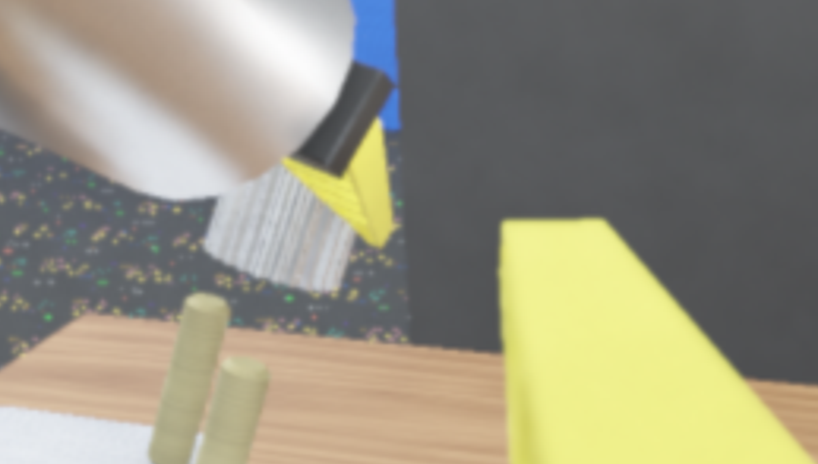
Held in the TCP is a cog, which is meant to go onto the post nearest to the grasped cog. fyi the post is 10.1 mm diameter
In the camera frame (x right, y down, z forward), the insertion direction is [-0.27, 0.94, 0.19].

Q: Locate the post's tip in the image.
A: (248, 363)
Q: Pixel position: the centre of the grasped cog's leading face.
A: (271, 265)
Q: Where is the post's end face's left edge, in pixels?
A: (230, 358)
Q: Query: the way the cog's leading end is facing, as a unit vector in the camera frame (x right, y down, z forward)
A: [-0.31, 0.94, 0.15]
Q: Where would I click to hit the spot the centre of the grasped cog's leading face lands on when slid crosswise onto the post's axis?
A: (273, 270)
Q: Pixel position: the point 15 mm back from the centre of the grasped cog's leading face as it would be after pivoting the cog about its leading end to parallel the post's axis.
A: (291, 193)
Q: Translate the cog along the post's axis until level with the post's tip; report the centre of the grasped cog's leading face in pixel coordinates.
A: (247, 357)
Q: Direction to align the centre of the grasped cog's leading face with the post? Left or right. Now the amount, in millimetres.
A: right, 0.5 mm
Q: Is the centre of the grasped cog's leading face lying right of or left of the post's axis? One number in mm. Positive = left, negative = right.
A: 0.5
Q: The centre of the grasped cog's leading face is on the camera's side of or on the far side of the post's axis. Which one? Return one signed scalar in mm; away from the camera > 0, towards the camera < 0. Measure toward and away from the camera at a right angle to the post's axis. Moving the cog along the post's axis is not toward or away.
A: 3.3
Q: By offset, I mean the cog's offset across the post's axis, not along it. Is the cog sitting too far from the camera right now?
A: Yes
